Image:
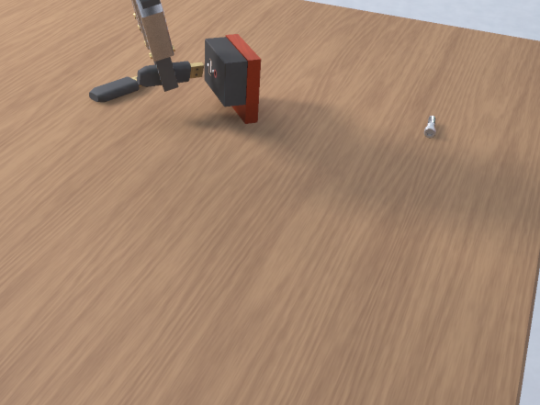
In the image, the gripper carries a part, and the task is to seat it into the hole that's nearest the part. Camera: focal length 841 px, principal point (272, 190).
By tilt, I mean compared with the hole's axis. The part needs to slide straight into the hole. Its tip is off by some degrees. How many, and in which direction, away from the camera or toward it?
6 degrees, away from the camera.

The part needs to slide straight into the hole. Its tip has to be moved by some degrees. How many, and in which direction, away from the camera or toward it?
6 degrees, toward the camera.

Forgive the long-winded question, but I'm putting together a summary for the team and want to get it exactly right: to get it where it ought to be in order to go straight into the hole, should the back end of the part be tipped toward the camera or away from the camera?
Away

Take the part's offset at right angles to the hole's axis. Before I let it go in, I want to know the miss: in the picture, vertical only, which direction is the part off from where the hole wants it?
Down
